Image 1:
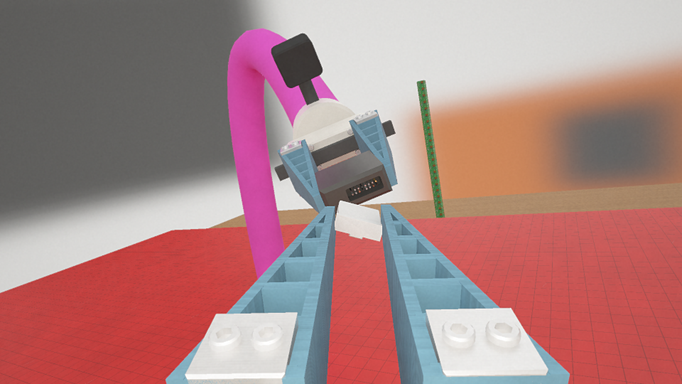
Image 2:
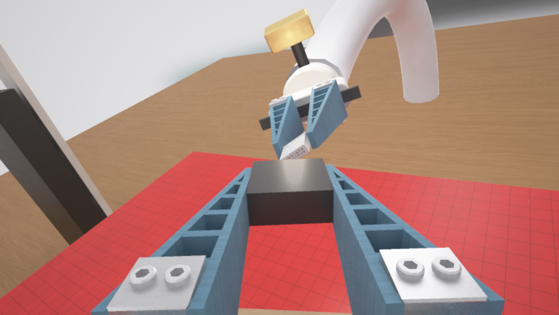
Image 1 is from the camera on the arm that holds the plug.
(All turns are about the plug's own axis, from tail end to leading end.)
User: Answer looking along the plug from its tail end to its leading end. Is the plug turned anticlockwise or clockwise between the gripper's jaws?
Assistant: clockwise

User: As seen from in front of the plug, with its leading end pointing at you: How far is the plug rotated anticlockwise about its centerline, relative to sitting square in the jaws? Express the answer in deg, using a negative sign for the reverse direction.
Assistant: 17

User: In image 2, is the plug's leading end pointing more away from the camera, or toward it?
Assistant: toward
